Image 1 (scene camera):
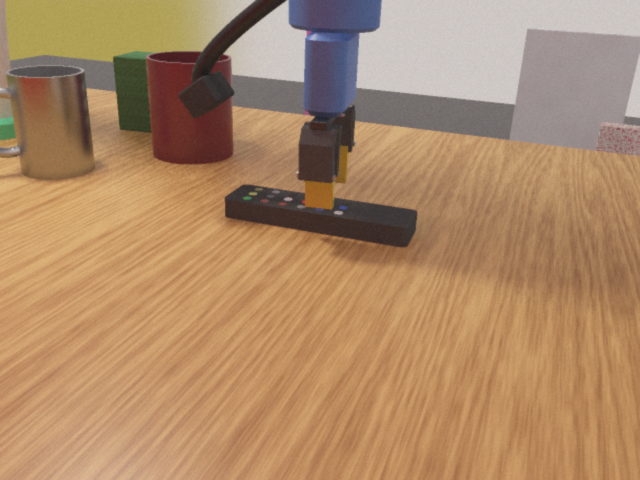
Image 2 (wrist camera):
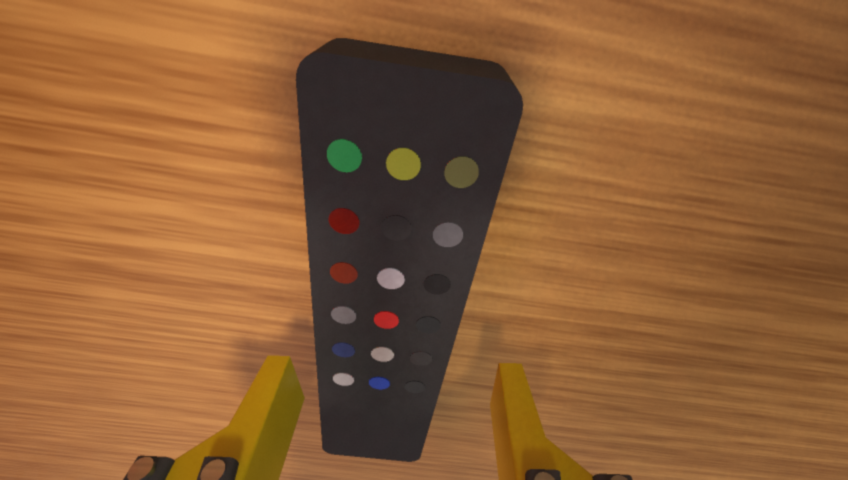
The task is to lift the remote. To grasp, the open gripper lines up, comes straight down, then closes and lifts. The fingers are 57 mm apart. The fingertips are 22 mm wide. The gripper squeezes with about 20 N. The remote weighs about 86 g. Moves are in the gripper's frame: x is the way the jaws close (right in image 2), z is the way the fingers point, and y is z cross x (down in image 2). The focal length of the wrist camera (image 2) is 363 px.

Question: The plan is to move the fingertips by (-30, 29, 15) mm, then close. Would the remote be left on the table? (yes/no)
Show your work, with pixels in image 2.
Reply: Open fingertips: (245, 382) and (397, 387)
Their height above the table: 10 mm
Way in: a finger hits the remote at (413, 388).
Answer: yes

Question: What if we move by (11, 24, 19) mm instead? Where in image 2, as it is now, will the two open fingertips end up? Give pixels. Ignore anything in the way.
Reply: (355, 370) and (508, 375)

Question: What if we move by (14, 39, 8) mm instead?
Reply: (363, 420) and (516, 426)
